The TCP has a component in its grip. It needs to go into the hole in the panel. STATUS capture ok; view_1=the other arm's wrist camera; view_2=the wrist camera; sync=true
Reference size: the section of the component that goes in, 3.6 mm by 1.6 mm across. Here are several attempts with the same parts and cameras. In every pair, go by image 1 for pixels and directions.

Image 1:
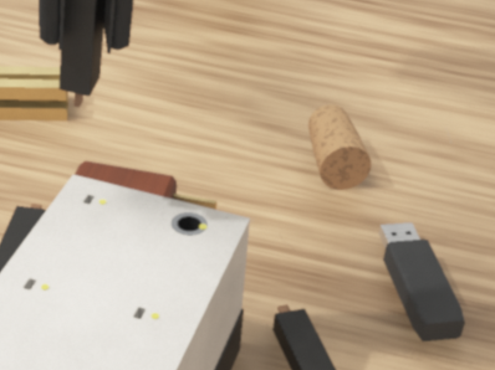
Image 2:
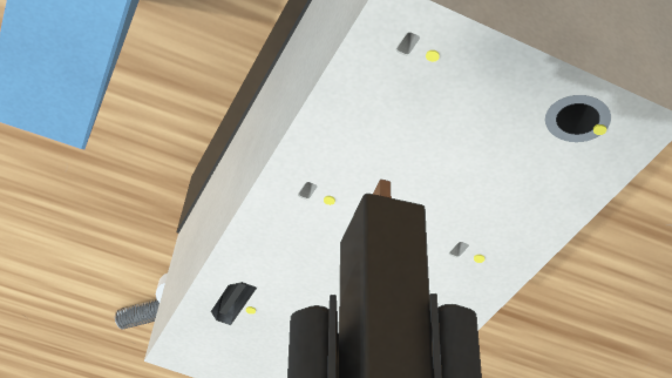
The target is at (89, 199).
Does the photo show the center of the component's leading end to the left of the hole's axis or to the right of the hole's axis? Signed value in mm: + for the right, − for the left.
-1.4

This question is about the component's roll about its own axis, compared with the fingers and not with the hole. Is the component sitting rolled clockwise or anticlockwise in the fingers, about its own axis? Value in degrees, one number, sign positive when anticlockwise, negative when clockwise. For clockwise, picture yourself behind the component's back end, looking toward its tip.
-19

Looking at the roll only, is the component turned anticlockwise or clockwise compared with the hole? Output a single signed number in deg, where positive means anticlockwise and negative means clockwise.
8

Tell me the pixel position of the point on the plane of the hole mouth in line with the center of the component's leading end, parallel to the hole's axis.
(83, 196)

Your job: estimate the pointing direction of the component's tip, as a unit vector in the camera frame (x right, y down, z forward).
[-0.18, 0.70, 0.69]

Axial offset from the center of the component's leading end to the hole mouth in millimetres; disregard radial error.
29.8 mm

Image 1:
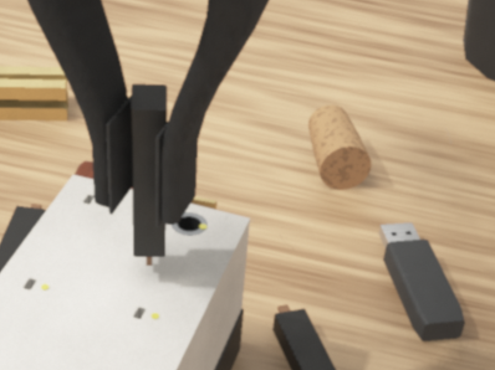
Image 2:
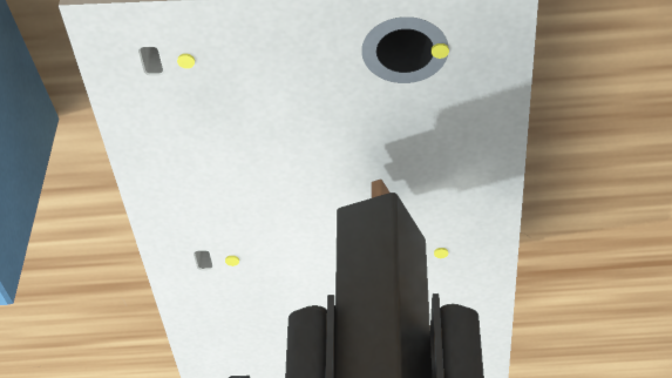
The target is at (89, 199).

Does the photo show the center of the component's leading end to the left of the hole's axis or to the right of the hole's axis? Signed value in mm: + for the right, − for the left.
15.4

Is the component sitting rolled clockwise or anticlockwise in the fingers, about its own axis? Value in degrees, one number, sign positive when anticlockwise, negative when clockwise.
23

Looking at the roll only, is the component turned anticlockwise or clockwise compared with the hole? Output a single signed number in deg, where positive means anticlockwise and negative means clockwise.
21

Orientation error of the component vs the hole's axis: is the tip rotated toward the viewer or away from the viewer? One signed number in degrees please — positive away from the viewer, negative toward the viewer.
0

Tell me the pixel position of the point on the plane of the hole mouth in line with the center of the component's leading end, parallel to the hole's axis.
(149, 268)

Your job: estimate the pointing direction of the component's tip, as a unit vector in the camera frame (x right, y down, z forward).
[-0.08, 0.71, 0.70]

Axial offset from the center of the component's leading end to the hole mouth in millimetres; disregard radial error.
2.3 mm
